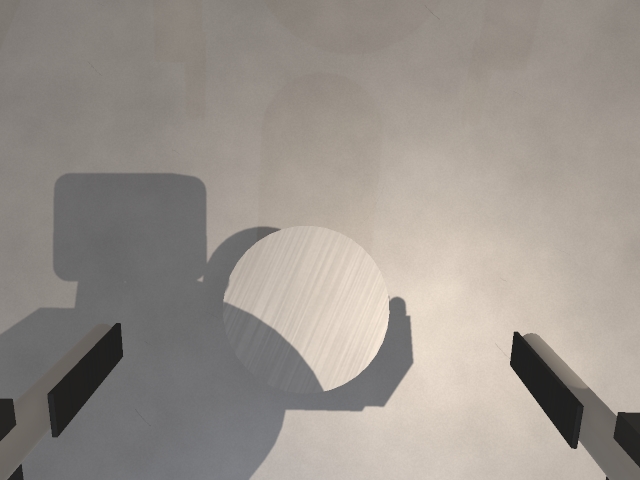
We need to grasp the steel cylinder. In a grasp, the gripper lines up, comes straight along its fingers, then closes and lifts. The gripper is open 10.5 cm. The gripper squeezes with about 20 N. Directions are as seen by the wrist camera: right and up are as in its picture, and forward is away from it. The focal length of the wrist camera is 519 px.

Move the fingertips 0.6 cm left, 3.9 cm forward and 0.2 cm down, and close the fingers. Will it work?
Yes.
